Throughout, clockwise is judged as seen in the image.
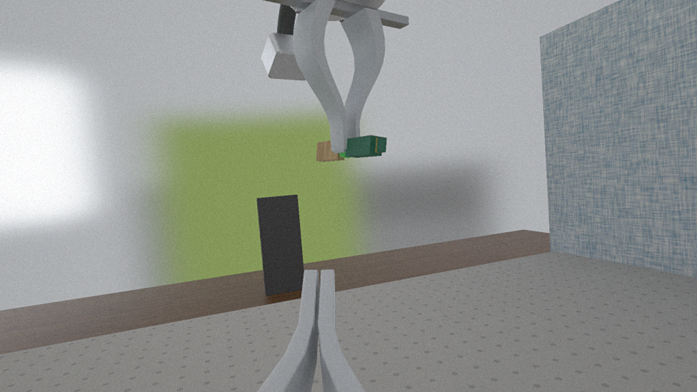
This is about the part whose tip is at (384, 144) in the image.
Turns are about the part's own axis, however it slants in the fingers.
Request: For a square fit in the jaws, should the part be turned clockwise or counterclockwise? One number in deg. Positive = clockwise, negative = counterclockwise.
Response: -9
